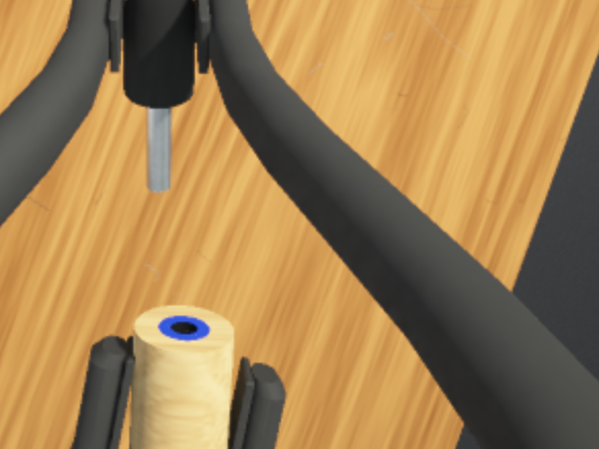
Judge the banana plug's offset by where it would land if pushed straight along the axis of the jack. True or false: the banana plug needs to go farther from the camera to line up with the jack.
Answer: False

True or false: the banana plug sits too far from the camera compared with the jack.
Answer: True

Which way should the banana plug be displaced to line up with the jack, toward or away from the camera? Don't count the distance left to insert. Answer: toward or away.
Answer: toward

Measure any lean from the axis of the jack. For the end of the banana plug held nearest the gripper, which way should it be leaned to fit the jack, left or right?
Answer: right

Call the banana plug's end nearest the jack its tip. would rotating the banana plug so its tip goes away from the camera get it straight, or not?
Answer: no

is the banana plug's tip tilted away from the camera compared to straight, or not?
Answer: yes

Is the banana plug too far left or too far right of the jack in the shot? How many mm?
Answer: Left, 5 mm
